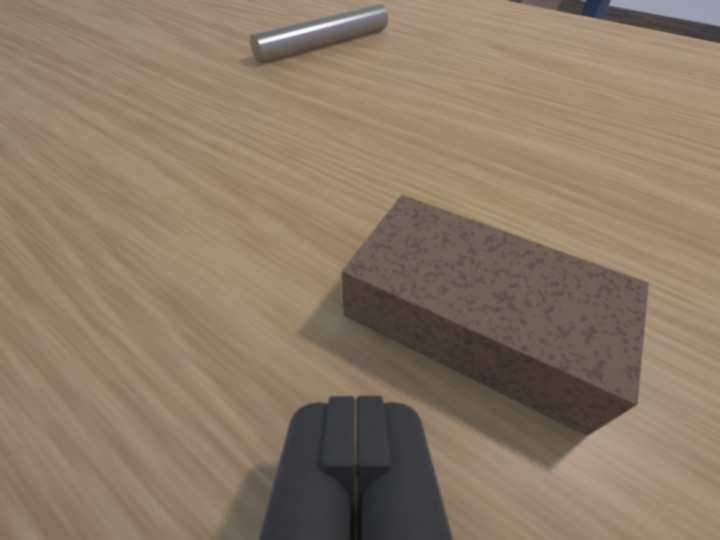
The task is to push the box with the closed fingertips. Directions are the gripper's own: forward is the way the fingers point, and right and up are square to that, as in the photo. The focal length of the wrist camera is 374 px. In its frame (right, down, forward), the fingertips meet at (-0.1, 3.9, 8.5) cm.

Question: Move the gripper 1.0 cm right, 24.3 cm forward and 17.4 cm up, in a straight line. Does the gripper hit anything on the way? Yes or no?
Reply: Yes

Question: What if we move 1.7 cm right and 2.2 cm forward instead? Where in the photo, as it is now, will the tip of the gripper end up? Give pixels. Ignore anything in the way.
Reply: (415, 389)
